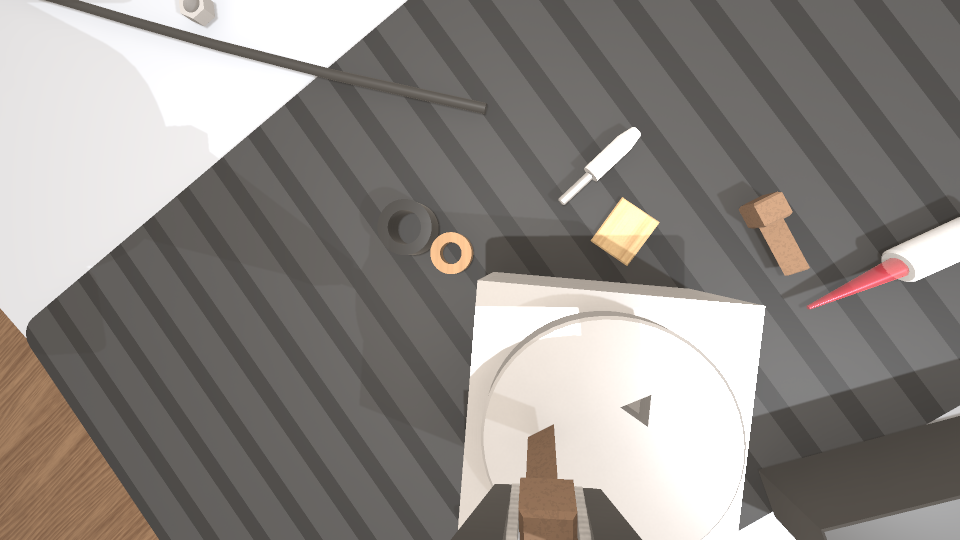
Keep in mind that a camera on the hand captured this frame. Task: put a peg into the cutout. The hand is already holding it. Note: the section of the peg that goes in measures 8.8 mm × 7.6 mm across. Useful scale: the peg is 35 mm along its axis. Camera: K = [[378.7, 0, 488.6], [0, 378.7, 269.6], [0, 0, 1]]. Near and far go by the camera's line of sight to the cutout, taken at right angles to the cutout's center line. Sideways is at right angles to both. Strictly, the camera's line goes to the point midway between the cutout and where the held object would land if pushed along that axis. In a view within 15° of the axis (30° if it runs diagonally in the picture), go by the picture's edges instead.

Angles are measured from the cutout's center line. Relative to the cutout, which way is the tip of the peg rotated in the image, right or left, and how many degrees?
Right, 4 degrees

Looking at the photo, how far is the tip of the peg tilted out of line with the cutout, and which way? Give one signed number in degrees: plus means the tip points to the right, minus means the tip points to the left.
4°

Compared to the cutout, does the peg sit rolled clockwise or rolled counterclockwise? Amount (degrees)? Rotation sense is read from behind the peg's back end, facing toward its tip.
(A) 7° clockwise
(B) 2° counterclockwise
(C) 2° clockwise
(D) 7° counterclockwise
D

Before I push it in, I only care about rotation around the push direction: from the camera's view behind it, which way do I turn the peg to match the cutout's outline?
Clockwise

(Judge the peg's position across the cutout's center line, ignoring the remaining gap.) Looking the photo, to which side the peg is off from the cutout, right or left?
Left

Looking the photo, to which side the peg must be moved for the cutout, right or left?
Right

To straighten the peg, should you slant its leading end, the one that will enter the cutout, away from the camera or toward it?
away
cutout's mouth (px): [639, 409]
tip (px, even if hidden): [545, 436]
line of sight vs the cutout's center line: 26°
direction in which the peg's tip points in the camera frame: [0.13, -0.18, 0.98]
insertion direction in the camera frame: [0.11, -0.05, 0.99]
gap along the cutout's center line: 3.9 mm
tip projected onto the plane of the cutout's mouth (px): [544, 430]
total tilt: 8°
